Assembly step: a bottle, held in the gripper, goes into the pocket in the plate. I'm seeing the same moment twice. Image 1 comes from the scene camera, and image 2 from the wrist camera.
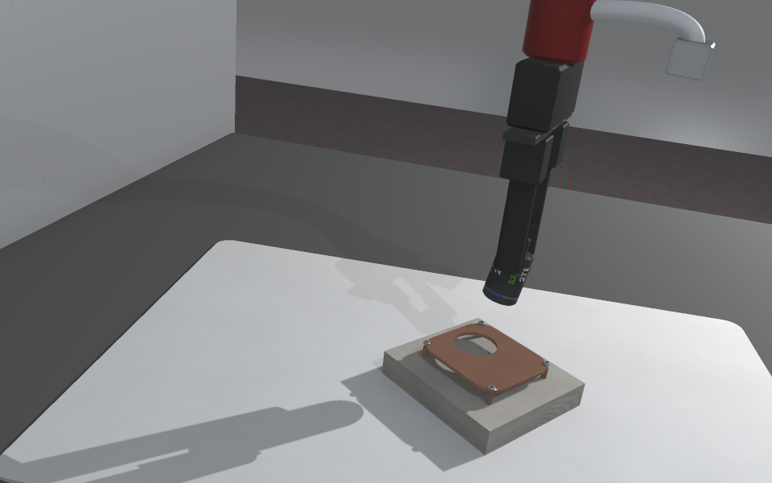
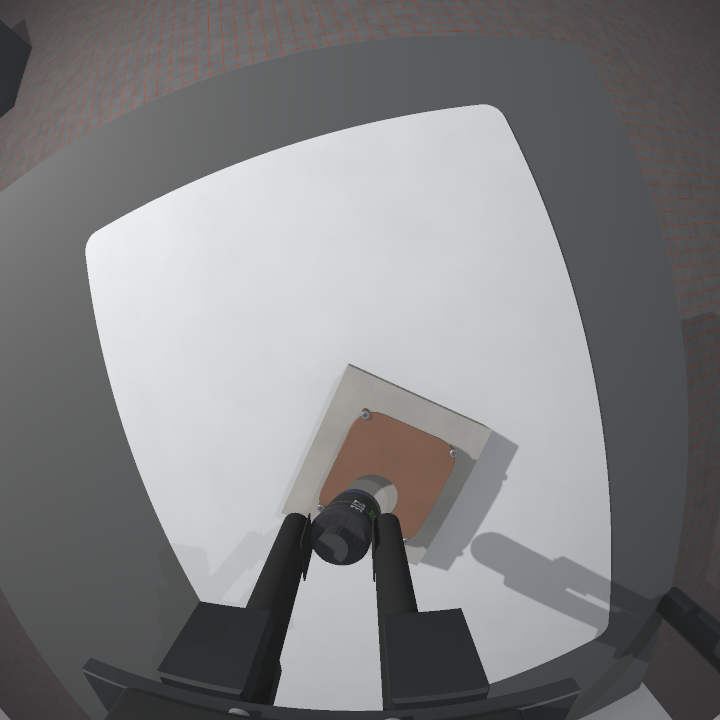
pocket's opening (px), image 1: (475, 343)
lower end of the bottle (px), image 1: (498, 298)
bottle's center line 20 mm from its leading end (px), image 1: (506, 277)
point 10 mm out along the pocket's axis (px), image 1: (477, 333)
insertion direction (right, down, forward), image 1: [-0.10, 0.91, 0.40]
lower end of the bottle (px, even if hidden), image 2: (356, 512)
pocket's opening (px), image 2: (371, 499)
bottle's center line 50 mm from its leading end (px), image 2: (335, 542)
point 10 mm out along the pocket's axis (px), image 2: (371, 504)
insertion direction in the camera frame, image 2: [0.00, -0.04, 1.00]
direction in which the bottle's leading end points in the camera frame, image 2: [0.18, 0.10, 0.98]
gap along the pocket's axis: 44 mm
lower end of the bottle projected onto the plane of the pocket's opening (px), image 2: (357, 486)
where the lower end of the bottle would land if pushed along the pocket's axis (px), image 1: (490, 341)
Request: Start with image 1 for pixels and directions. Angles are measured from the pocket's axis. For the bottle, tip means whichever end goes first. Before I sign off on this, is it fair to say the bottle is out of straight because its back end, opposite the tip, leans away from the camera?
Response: Yes
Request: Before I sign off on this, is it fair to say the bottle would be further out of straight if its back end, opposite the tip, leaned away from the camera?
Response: Yes
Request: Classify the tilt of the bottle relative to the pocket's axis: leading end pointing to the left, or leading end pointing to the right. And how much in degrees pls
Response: left, 11 degrees
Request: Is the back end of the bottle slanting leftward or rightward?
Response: It slants rightward.
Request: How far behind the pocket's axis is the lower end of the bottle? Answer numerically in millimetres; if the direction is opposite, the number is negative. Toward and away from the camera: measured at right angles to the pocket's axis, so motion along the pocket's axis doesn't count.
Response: 8
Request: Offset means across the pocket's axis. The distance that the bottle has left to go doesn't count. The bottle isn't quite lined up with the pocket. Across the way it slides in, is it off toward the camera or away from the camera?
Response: away
